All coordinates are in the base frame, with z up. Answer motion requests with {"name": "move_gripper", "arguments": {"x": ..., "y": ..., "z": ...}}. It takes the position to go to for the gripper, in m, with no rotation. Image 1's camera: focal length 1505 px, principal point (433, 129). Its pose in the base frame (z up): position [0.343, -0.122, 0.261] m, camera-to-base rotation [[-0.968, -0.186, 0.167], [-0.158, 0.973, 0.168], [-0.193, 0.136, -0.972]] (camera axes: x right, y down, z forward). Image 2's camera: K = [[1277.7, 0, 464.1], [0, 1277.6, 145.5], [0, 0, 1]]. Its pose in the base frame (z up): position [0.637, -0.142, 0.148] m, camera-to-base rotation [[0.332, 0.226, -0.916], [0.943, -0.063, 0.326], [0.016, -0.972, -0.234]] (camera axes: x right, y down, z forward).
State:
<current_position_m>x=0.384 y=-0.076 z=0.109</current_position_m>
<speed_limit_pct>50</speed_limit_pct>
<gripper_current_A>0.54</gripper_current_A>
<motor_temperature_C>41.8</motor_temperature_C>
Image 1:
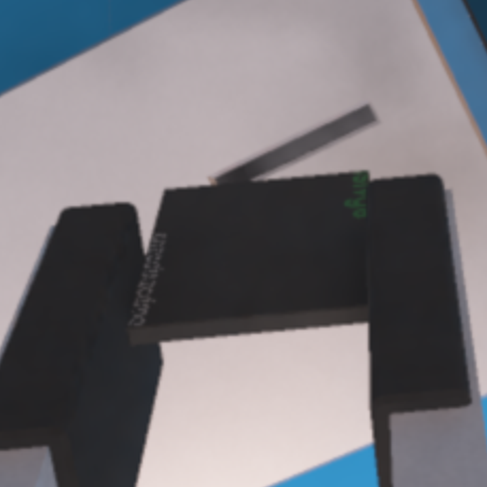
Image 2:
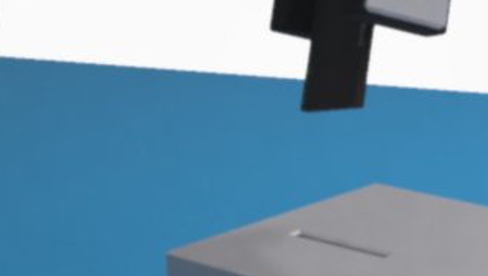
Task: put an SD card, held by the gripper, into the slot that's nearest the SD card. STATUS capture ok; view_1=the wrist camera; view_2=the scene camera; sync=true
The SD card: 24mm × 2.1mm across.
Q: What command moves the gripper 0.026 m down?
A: {"name": "move_gripper", "arguments": {"x": 0.384, "y": -0.076, "z": 0.083}}
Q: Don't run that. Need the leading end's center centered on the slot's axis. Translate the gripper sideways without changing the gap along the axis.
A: {"name": "move_gripper", "arguments": {"x": 0.389, "y": -0.075, "z": 0.109}}
